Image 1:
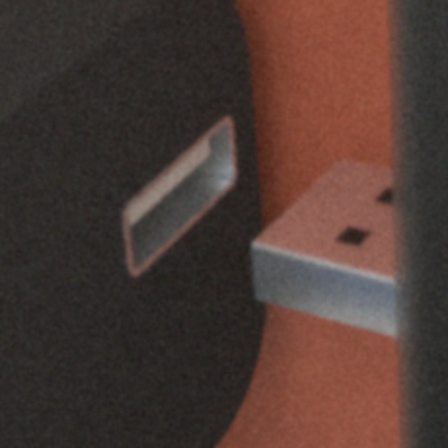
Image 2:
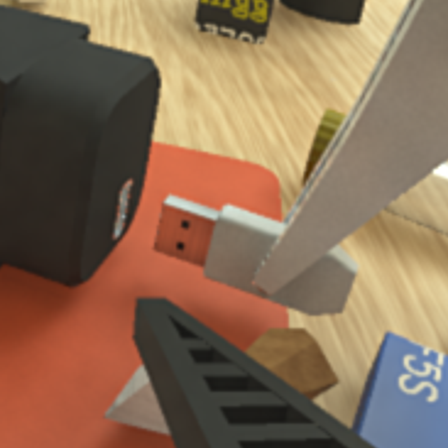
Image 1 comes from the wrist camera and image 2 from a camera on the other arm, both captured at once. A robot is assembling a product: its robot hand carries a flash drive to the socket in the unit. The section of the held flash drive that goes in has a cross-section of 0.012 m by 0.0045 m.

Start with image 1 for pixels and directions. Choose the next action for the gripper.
It's lined up and straight, so slide it straight in.
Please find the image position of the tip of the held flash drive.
(297, 225)
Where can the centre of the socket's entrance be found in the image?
(181, 194)
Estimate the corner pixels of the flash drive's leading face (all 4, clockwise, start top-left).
(248, 242), (341, 155), (343, 210), (252, 300)
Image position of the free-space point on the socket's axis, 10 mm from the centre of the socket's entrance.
(312, 228)
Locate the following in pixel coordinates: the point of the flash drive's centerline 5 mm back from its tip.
(364, 243)
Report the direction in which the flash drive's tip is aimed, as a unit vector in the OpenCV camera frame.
[-0.94, -0.21, 0.28]
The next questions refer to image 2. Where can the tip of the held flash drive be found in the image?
(161, 222)
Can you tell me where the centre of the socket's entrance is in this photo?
(121, 210)
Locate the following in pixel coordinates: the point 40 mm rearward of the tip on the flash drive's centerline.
(338, 285)
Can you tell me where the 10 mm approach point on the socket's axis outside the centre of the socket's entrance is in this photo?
(165, 224)
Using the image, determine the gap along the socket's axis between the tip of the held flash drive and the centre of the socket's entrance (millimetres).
9 mm
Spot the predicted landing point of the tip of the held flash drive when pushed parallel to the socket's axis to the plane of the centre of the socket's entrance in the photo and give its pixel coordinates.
(122, 209)
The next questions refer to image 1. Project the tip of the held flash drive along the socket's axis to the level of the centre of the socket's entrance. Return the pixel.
(180, 195)
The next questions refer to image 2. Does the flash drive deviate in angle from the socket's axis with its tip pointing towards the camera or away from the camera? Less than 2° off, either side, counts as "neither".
neither
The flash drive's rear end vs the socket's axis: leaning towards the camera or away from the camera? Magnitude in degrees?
0°
